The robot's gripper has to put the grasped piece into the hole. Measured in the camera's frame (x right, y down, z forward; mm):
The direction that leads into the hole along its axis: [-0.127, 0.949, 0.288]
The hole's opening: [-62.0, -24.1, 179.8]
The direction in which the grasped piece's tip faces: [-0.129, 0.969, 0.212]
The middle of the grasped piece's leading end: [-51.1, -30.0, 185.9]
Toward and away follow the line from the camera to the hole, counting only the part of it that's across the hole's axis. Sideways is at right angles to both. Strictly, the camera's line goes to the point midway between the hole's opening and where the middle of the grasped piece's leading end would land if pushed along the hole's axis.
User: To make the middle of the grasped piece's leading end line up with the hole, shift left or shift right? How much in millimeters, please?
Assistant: left, 12.0 mm

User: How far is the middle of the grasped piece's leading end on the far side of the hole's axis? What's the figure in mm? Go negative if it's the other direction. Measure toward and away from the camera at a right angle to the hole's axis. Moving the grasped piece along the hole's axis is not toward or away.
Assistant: 4.4

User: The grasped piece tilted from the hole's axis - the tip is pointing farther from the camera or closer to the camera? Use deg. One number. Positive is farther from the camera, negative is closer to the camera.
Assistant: -4

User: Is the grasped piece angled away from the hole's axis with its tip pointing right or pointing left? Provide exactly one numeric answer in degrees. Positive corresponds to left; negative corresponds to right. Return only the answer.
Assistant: 1
